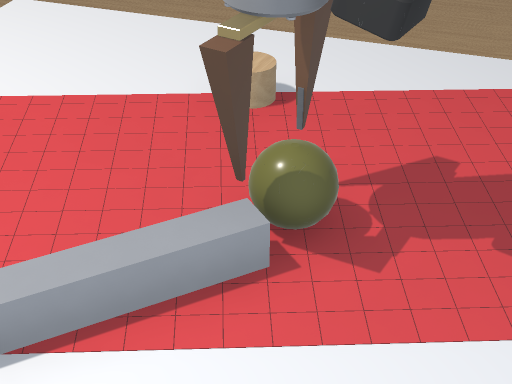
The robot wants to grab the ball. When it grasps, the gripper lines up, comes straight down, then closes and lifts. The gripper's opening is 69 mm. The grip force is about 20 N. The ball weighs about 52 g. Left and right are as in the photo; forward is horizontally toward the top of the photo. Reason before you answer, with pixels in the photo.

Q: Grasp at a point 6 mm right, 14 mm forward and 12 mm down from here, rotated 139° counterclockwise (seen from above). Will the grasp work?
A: Open fingertips: (228, 167) and (331, 150)
Their height above the table: 32 mm
Way in: clear.
The fingers overlap it by 12 mm from their tips.
They only catch its edge, so the first finger pushes it aside.
Answer: No.
